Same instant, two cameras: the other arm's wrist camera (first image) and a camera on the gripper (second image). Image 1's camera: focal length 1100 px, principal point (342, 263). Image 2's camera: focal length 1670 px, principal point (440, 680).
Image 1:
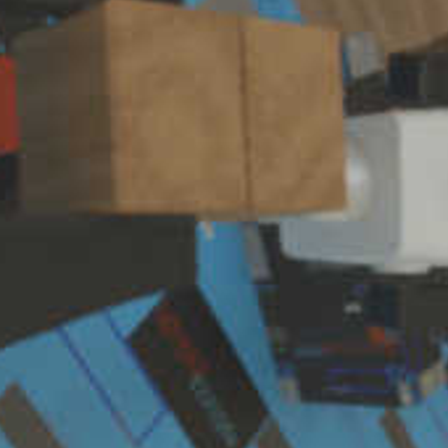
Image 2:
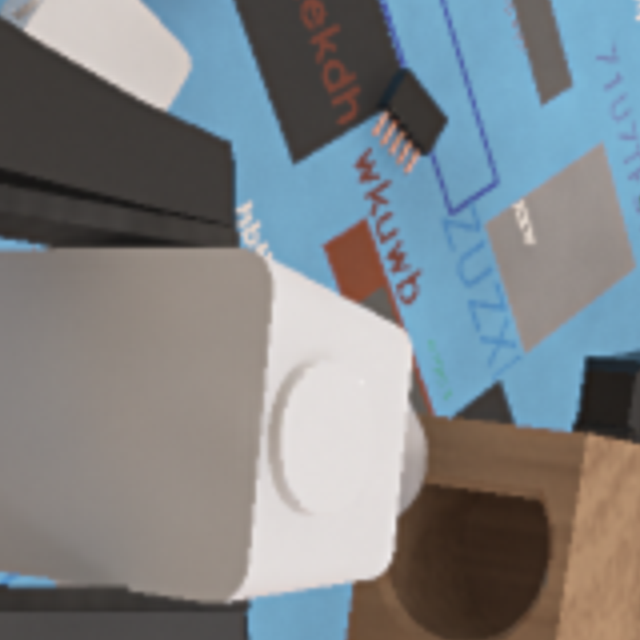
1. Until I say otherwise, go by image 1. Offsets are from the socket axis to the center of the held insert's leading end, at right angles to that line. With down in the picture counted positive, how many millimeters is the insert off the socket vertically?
8 mm

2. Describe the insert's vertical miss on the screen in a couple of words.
Too far down

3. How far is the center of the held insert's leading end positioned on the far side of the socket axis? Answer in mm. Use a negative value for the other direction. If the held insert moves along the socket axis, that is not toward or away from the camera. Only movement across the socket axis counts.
8

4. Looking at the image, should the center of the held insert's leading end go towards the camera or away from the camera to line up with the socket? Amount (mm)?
8 mm towards

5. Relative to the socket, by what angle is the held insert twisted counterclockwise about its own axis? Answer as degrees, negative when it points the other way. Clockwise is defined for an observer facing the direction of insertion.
3

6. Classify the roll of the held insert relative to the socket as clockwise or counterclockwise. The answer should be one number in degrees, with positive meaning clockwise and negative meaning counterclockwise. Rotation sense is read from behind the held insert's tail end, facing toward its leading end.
-3
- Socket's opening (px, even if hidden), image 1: (286, 131)
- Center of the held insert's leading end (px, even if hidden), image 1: (262, 187)
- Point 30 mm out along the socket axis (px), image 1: (435, 140)
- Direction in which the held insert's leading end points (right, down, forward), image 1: [-0.73, 0.03, -0.68]
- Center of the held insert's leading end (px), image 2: (371, 459)
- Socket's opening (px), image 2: (460, 545)
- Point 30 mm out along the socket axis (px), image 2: (252, 528)
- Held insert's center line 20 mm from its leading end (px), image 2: (232, 438)
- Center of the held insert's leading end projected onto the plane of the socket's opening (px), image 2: (388, 461)
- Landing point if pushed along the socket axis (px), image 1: (246, 187)
